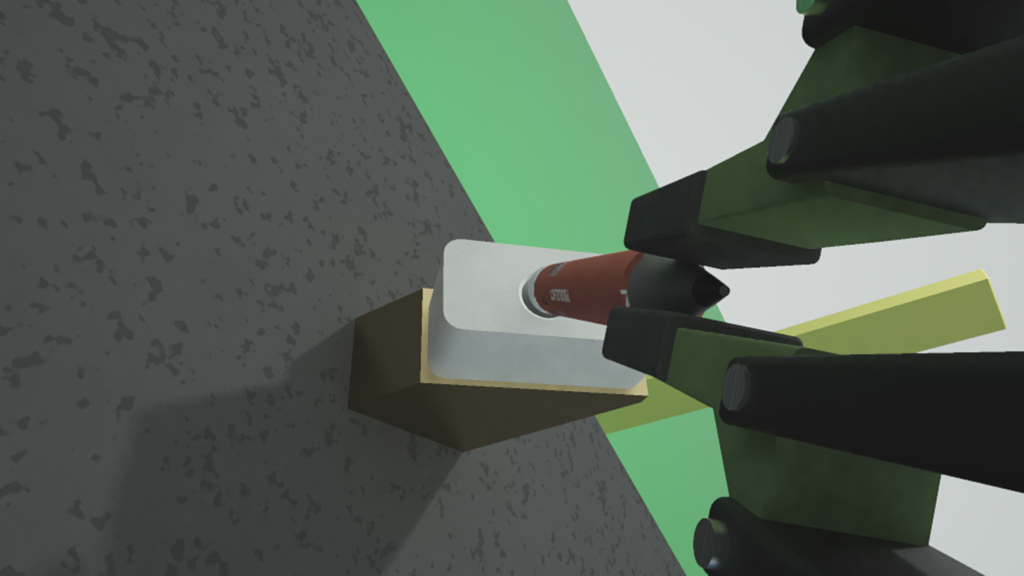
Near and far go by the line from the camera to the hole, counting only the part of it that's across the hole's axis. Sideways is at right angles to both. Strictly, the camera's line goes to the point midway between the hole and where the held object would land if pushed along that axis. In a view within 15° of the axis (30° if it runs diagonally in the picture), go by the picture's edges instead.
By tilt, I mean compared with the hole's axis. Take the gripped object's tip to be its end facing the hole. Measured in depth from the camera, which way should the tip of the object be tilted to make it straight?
Toward the camera
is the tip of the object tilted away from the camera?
yes
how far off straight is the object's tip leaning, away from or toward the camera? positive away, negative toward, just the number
+31°
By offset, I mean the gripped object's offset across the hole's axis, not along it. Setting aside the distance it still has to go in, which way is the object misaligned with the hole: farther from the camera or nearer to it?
Nearer
